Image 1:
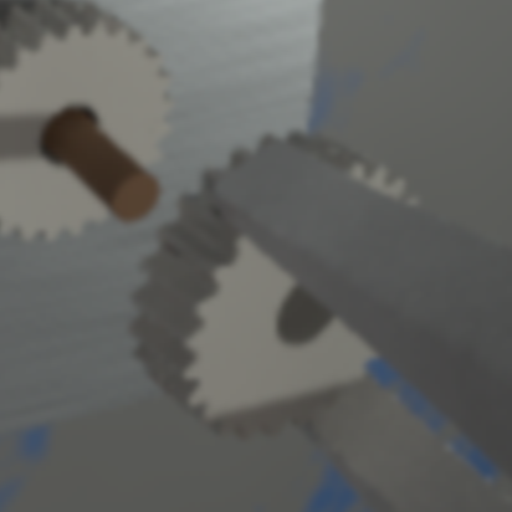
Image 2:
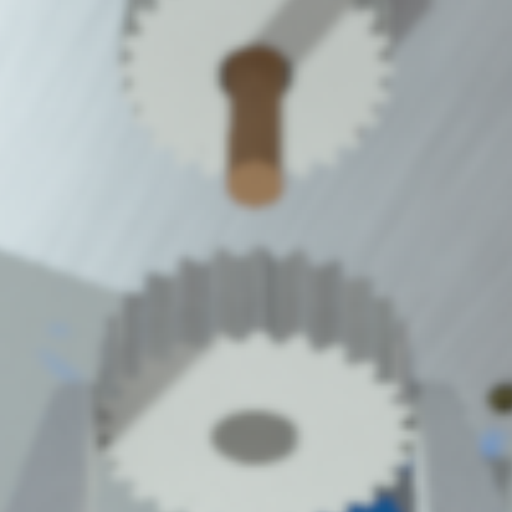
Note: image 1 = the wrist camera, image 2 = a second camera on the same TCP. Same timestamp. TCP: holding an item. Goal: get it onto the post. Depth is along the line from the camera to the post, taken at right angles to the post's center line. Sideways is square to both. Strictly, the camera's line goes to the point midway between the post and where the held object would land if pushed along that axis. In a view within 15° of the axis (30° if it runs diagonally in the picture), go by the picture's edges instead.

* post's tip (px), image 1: (136, 198)
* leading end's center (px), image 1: (251, 266)
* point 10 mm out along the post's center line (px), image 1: (183, 242)
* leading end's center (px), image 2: (256, 352)
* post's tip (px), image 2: (255, 185)
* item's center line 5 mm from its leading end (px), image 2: (255, 399)
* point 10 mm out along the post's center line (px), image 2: (255, 261)
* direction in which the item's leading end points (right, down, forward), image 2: [0.01, -0.79, 0.61]
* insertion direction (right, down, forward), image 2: [0.00, -0.73, 0.68]
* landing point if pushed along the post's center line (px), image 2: (256, 208)
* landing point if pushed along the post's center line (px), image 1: (158, 182)

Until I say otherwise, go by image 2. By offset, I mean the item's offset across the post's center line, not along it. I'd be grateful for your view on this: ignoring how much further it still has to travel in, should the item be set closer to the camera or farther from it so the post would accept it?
closer

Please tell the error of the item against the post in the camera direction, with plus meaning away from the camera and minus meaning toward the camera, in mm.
+3 mm

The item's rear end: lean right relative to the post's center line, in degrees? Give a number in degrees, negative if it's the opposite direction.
0

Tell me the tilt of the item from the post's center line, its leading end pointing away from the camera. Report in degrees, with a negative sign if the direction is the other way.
-5
